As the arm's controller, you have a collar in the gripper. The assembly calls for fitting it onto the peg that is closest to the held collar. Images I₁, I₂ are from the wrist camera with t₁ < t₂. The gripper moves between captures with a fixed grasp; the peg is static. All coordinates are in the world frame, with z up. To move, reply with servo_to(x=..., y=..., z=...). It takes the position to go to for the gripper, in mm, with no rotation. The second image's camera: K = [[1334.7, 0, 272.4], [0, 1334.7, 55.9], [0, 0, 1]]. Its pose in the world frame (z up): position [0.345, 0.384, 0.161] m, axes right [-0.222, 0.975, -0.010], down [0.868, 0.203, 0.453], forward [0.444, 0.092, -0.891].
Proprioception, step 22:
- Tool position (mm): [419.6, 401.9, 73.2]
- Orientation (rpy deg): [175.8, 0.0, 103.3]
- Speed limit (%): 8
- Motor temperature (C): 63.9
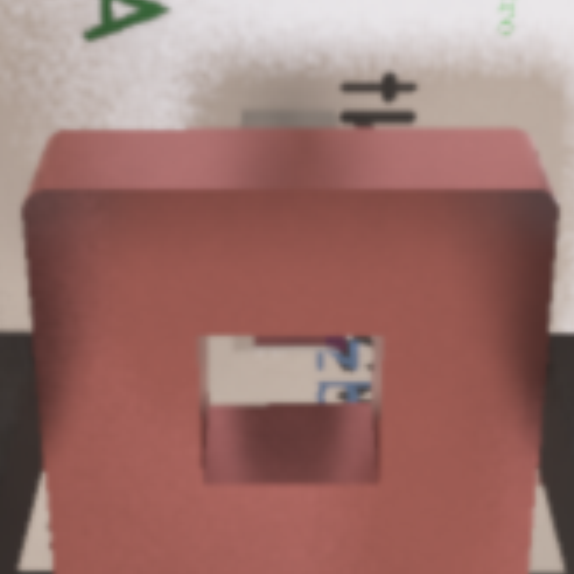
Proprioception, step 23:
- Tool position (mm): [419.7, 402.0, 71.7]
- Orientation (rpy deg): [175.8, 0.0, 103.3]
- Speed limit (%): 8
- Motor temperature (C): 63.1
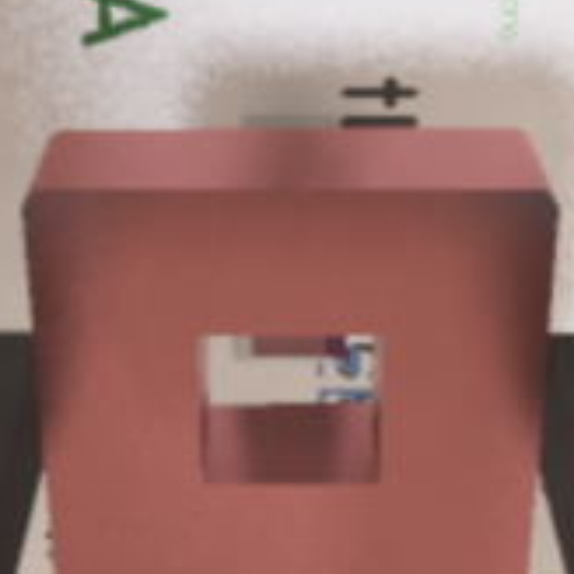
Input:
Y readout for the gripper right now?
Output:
402.0 mm
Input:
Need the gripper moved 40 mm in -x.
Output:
servo_to(x=379.7, y=402.0, z=71.7)
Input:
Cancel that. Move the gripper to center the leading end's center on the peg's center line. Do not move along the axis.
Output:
servo_to(x=418.9, y=401.8, z=71.6)
